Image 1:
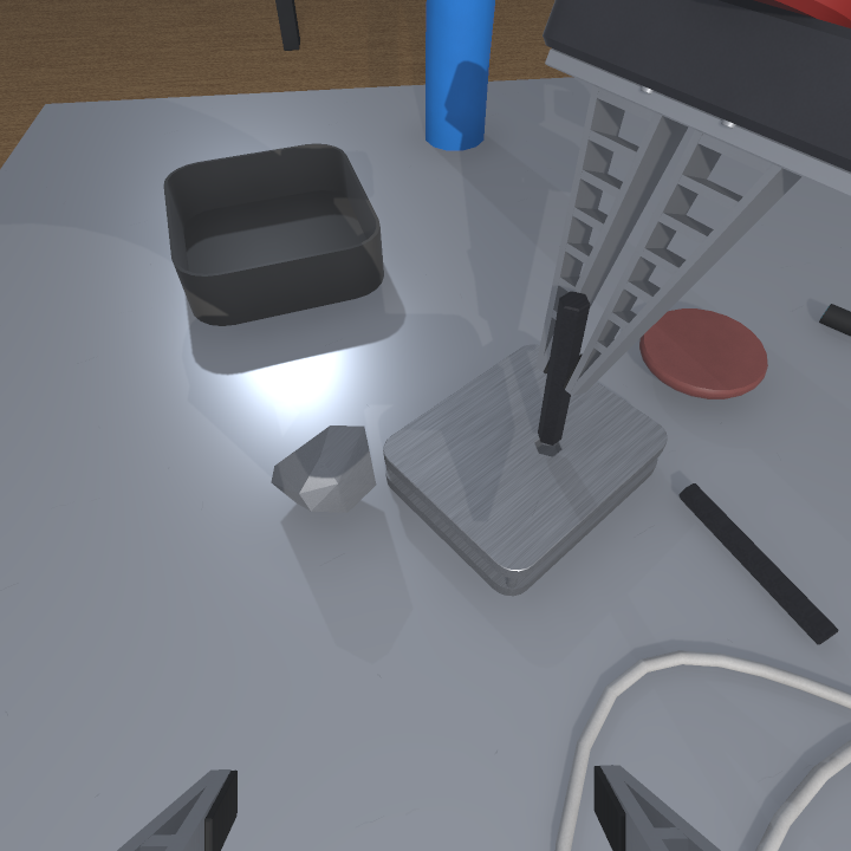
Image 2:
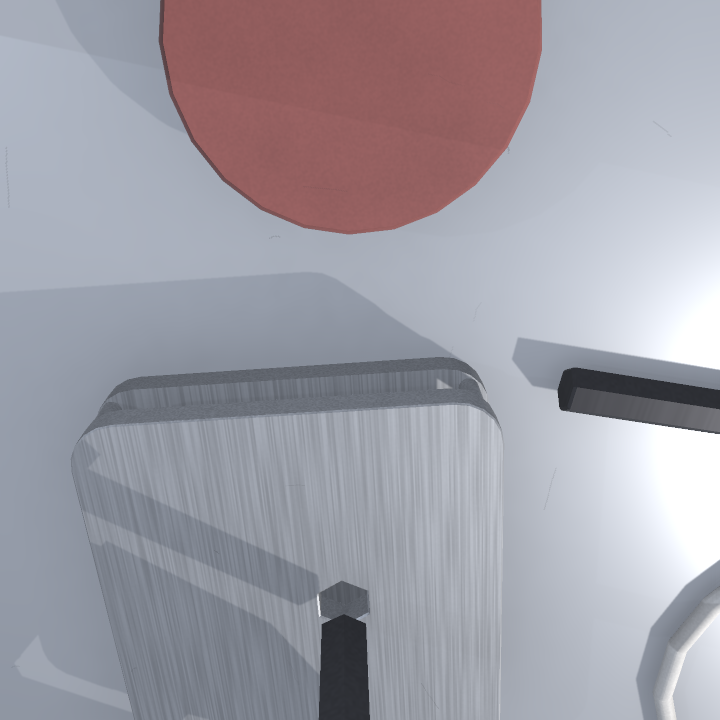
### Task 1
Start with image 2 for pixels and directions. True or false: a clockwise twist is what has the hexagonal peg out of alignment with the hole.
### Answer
True

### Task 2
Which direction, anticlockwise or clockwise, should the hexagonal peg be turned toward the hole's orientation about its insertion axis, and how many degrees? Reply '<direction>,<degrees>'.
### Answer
anticlockwise,4.1

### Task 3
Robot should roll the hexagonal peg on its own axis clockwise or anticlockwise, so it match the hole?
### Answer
anticlockwise

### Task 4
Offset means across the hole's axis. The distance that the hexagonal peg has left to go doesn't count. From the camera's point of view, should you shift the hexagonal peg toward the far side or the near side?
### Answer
The near side

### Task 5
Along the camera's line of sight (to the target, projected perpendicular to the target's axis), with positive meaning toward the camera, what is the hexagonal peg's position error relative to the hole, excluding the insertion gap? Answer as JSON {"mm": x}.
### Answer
{"mm": -1.1}

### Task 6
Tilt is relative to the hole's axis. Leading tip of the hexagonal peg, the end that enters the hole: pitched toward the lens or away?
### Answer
Toward the lens
